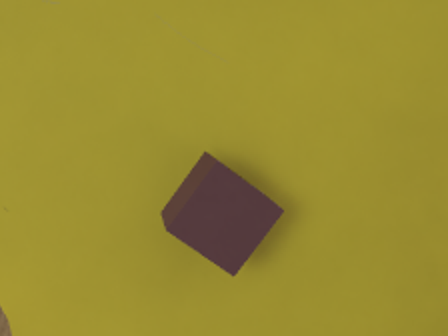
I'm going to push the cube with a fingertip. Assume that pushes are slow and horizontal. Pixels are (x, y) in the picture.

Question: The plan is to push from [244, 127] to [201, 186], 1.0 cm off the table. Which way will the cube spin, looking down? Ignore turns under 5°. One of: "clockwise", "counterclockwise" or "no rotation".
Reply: counterclockwise
